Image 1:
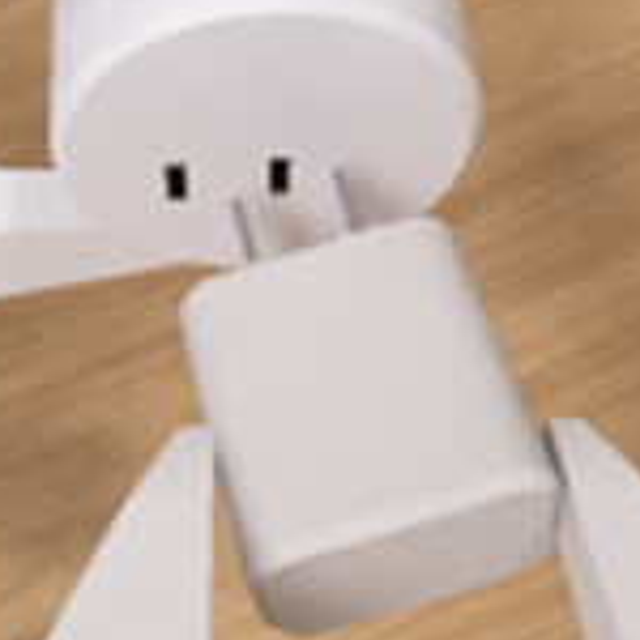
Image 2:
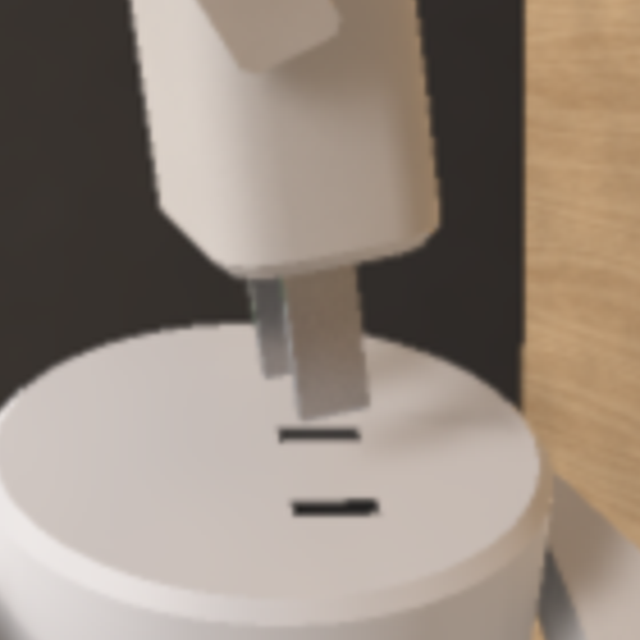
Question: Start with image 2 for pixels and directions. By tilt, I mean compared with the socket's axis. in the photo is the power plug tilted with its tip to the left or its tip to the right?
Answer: right
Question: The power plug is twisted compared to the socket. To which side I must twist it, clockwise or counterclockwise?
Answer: Clockwise
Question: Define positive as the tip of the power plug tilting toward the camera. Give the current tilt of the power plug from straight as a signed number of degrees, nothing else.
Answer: 8
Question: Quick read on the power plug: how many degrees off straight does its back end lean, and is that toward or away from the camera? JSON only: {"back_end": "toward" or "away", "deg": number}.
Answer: {"back_end": "away", "deg": 8}
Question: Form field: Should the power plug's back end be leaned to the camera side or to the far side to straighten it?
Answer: The back end should be leaned 8° to the camera side.
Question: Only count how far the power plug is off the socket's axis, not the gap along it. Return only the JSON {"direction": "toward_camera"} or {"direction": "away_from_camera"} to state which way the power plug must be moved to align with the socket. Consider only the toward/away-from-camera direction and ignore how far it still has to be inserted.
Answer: {"direction": "toward_camera"}
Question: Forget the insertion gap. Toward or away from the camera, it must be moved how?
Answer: Toward the camera
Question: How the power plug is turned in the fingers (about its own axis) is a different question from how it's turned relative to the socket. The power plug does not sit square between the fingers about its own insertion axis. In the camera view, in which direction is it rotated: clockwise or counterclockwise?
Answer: Counterclockwise
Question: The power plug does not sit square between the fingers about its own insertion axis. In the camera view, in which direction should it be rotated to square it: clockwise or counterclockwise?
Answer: Clockwise
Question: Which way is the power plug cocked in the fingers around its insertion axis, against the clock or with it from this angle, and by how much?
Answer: Against the clock, 11°
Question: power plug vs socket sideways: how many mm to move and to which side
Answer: 1.6 mm, right
